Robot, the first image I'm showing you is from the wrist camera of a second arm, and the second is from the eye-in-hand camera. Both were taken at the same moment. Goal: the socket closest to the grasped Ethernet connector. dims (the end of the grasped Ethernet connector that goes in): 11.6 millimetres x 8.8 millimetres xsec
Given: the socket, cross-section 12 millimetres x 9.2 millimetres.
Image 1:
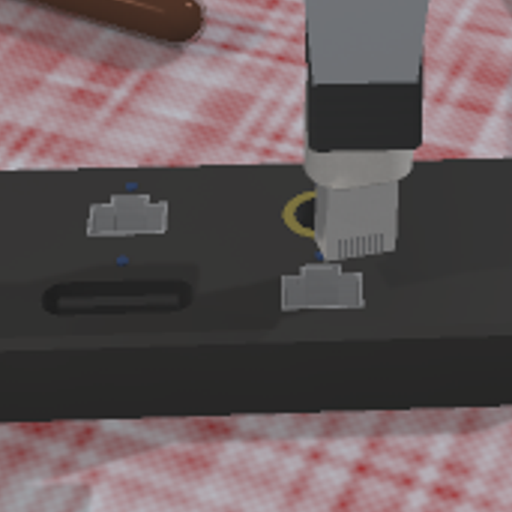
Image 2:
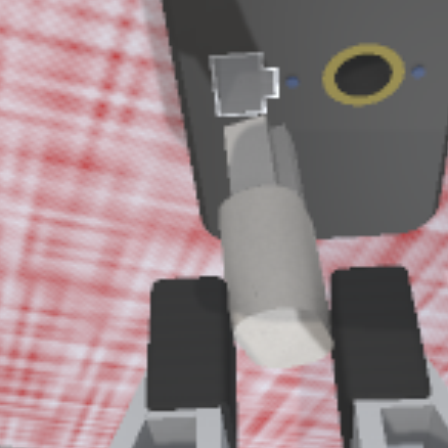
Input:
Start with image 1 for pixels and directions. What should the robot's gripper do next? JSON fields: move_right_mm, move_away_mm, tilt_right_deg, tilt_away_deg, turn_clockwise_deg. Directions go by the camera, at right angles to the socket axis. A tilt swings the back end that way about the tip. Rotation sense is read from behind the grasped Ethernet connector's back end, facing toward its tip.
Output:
{"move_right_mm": -5.3, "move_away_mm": -2.1, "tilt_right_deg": -2, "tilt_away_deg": -4, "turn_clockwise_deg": 15}
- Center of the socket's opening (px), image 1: (321, 291)
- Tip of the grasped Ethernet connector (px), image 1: (354, 244)
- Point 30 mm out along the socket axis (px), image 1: (319, 141)
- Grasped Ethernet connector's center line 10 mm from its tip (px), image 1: (356, 193)
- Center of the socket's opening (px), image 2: (238, 85)
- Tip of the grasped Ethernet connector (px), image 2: (255, 143)
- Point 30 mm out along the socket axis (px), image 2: (245, 236)
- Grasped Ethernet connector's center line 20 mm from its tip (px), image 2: (270, 247)
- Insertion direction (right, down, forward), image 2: [0.00, -0.74, 0.67]
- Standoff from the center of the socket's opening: 8 mm
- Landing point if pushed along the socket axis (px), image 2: (253, 109)
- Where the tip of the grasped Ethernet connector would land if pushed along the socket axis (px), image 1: (354, 281)
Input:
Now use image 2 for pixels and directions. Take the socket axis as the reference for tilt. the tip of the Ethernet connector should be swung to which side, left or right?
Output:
right
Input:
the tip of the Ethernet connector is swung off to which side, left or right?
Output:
left
